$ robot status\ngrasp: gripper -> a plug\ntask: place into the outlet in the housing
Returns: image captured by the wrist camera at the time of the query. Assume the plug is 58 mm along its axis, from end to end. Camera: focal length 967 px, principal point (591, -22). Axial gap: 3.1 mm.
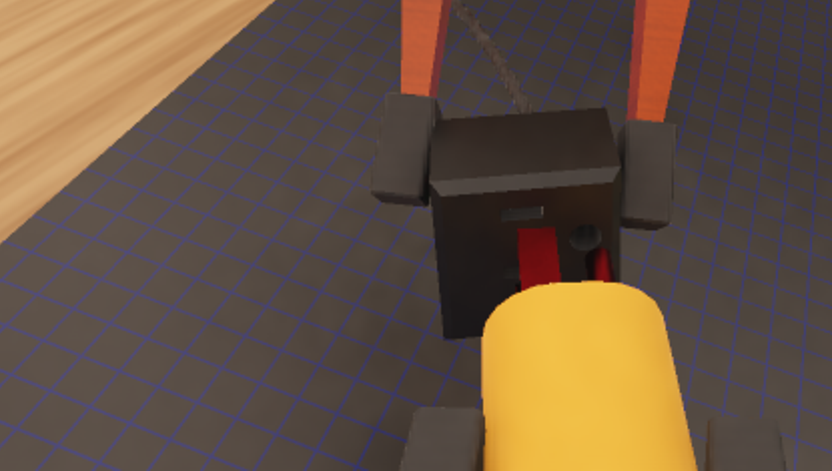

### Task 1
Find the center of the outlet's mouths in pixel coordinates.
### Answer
(552, 240)
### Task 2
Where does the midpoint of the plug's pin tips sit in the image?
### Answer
(564, 256)
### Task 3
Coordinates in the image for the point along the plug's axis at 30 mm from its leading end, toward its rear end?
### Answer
(581, 405)
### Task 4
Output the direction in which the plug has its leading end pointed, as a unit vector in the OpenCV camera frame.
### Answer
[-0.11, -0.47, 0.87]
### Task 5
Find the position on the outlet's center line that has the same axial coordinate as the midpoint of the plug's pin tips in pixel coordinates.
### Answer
(553, 252)
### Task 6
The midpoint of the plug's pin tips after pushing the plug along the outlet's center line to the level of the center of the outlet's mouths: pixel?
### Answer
(562, 245)
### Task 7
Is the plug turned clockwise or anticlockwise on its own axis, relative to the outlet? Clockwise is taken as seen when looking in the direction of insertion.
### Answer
clockwise
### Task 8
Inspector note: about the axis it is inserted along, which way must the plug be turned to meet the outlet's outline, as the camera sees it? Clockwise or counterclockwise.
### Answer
counterclockwise
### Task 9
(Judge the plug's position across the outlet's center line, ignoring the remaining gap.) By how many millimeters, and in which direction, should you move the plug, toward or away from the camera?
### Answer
1 mm toward the camera
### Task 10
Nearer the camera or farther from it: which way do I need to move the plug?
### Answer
Nearer the camera.
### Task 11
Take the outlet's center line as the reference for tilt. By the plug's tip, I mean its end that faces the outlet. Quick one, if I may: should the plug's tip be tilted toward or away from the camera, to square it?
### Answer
Away
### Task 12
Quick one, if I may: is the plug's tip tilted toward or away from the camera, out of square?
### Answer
Toward
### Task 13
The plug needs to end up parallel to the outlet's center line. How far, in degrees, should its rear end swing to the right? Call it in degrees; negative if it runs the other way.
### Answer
1
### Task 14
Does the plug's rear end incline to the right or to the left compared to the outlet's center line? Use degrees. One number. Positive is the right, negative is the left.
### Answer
-1
